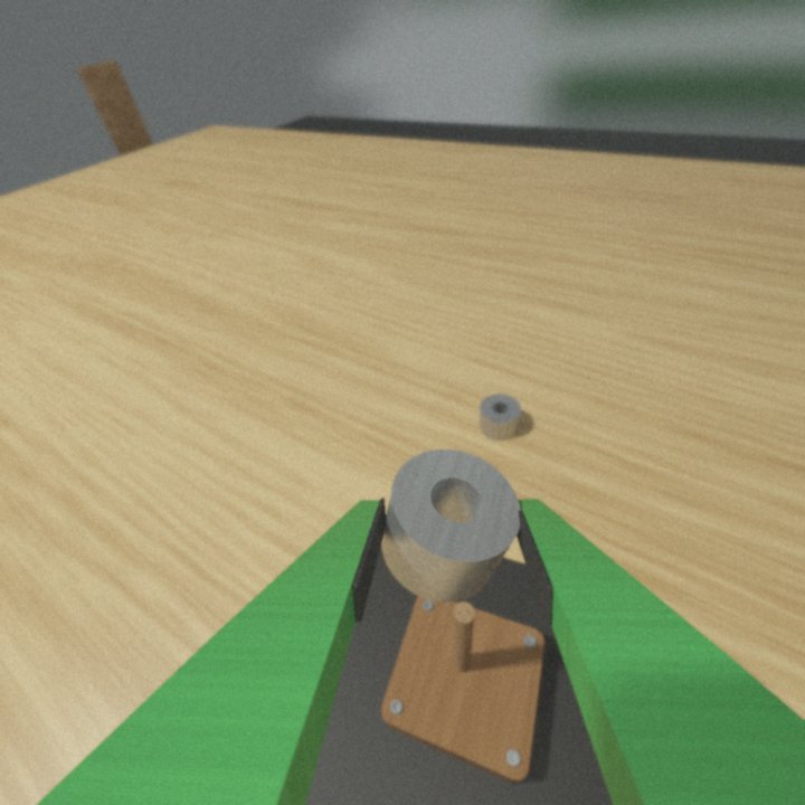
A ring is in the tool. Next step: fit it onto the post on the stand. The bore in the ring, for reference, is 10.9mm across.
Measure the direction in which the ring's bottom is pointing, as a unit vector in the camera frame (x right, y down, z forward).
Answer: [-0.14, 0.73, 0.67]
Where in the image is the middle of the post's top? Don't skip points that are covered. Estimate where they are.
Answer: (464, 612)
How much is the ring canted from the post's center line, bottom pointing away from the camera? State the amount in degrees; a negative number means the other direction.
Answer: -3
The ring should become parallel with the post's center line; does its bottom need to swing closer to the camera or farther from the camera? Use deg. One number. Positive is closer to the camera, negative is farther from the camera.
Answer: -3
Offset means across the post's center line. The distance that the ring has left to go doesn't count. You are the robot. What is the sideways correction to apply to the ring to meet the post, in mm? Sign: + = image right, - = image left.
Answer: +6.4 mm
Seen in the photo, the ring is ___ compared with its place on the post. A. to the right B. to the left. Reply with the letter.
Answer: B
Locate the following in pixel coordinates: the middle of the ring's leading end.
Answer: (438, 544)
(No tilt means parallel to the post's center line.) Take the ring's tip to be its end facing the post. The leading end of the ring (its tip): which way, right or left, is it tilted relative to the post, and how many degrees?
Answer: Left, 13°
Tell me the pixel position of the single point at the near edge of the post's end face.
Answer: (464, 623)
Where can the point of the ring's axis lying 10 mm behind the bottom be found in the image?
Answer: (447, 521)
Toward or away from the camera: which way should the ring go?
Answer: Toward the camera
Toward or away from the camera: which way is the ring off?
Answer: Away from the camera
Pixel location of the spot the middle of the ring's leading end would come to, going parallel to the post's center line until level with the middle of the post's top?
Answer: (442, 605)
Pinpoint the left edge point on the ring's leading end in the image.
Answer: (381, 536)
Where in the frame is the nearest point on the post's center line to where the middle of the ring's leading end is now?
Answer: (466, 551)
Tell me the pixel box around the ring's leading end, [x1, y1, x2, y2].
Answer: [381, 495, 494, 602]
